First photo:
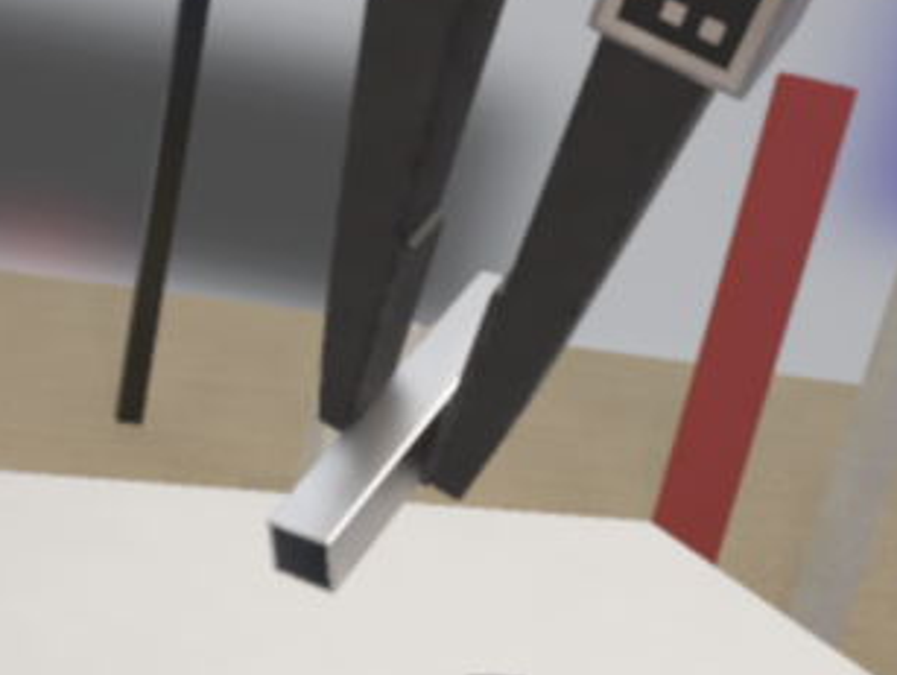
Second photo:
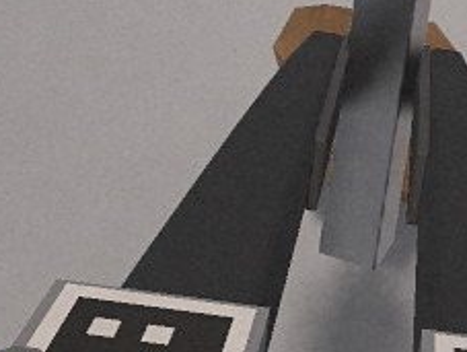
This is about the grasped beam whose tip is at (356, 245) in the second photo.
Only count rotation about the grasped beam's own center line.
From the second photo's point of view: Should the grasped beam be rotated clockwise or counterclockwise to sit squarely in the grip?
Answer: Counterclockwise
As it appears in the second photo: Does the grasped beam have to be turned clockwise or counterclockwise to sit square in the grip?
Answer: Counterclockwise
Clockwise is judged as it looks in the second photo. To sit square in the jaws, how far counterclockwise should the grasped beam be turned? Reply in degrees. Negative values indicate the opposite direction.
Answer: 16
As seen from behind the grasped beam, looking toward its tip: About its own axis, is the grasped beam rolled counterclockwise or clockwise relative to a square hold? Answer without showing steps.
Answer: Clockwise
